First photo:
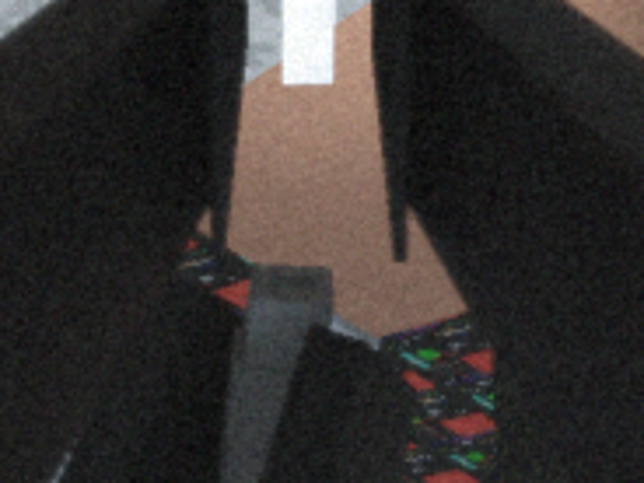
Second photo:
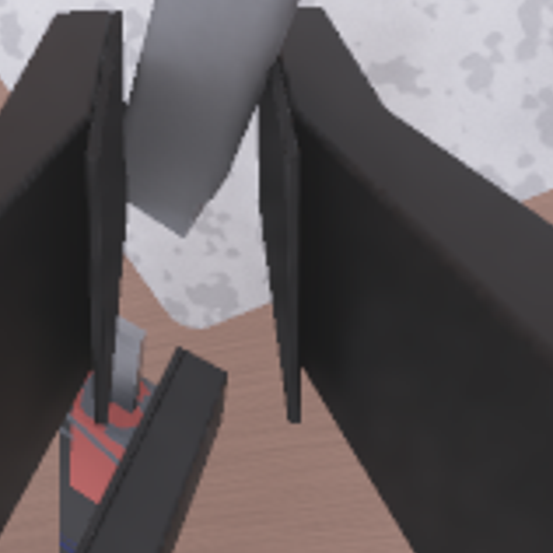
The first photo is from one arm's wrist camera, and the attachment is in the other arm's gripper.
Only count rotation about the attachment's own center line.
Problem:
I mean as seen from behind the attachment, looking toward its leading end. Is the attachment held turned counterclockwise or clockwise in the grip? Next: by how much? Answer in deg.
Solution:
clockwise, 31°
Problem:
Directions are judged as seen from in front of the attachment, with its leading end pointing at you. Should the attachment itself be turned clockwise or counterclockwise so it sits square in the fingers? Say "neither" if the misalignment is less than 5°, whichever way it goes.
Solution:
clockwise
